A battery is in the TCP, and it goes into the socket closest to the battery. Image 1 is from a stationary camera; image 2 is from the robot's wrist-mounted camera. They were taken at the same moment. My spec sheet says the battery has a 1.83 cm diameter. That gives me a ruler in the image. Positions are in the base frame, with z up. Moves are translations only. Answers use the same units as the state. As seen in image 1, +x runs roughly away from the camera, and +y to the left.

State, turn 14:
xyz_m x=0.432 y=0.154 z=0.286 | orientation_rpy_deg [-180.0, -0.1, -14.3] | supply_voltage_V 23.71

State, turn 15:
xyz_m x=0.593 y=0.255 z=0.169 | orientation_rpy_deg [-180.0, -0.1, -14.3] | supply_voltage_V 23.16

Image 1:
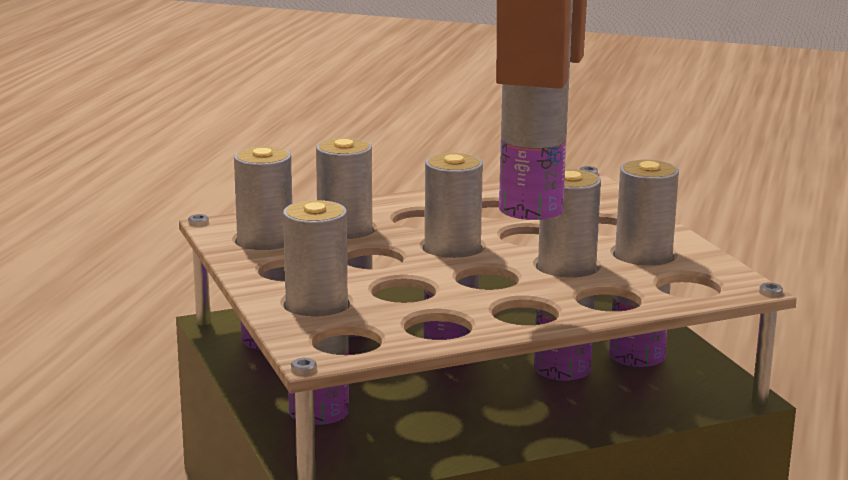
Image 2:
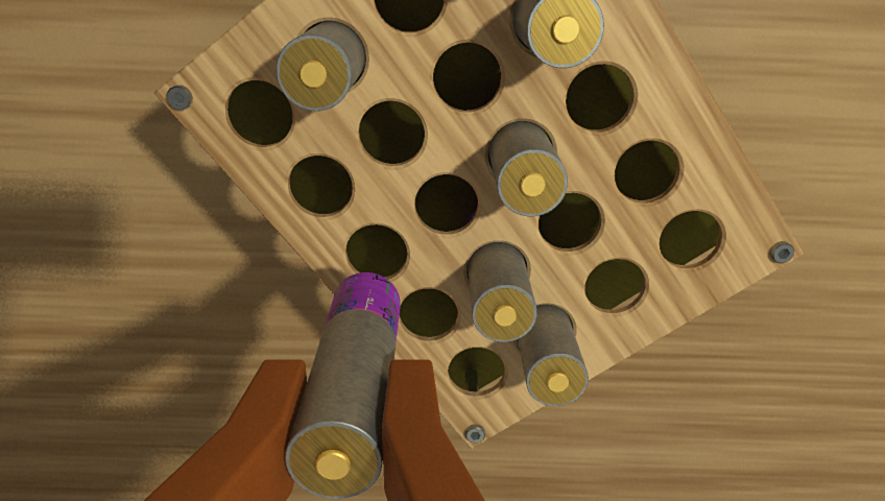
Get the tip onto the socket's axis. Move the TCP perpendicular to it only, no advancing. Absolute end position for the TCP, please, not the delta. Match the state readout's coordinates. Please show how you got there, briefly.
Now at x=0.593 y=0.255 z=0.169
Move by x=0.000 y=0.001 z=0.000
x: 0.593 + 0.000 = 0.593
y: 0.255 + 0.001 = 0.256
z: 0.169 + 0.000 = 0.169
Answer: x=0.593 y=0.256 z=0.169
